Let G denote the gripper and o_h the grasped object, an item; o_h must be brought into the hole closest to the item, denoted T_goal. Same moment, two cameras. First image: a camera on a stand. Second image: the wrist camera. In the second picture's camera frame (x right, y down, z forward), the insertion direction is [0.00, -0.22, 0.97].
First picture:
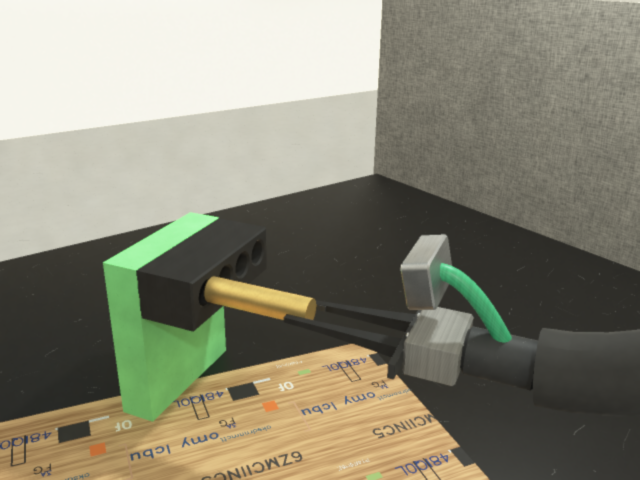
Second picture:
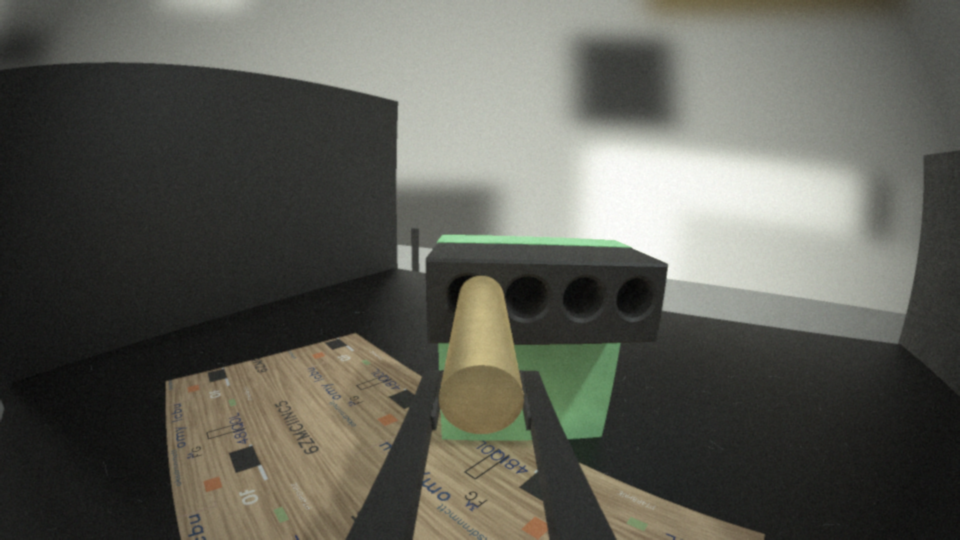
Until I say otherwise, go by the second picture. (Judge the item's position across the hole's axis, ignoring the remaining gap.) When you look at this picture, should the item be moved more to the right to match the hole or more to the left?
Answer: left
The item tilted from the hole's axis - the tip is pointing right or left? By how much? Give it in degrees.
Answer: 0°
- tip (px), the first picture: [211, 289]
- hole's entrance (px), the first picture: [207, 293]
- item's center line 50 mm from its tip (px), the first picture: [256, 299]
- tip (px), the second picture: [481, 297]
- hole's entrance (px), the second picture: [468, 297]
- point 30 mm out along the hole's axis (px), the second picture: [465, 315]
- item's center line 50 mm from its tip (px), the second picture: [481, 330]
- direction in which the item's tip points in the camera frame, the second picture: [0.00, -0.22, 0.97]
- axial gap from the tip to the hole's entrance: 0 mm
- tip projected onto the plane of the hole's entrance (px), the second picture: [481, 297]
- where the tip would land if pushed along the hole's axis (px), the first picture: [211, 289]
